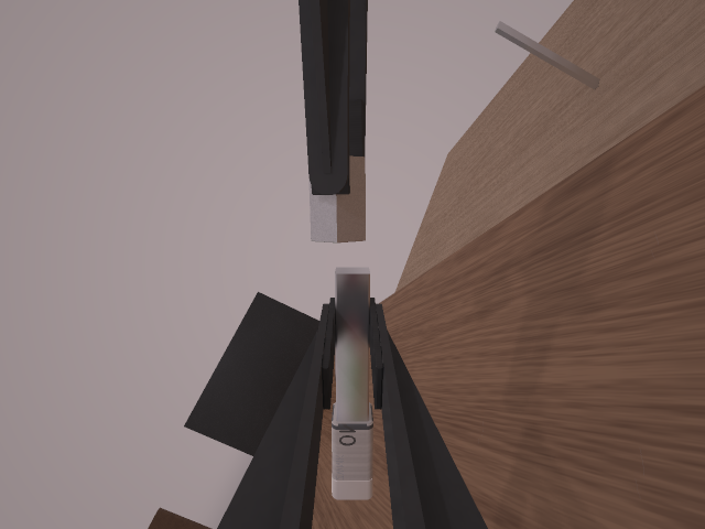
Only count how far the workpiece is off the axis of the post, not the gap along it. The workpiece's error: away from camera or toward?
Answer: Away from the camera.
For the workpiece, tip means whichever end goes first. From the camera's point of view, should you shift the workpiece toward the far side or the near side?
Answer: The near side
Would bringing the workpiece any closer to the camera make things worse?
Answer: No
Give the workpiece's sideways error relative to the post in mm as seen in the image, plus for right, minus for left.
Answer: -5 mm
